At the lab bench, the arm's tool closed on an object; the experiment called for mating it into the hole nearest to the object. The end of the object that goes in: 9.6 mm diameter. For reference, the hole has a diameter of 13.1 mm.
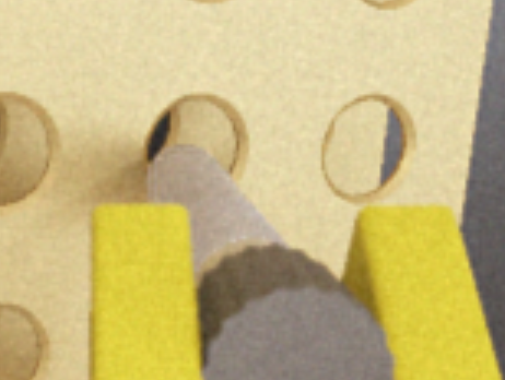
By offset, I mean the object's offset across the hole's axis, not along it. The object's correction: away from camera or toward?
Away from the camera.

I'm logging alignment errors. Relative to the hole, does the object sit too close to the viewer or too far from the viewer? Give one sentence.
It sits too close to the viewer.

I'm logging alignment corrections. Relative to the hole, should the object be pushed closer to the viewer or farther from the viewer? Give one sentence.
It should be pushed farther from the viewer.

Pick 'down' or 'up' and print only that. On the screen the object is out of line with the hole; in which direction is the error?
down

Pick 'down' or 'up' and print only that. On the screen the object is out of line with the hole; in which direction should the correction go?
up

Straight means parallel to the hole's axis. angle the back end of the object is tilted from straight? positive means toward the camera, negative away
+21.1°
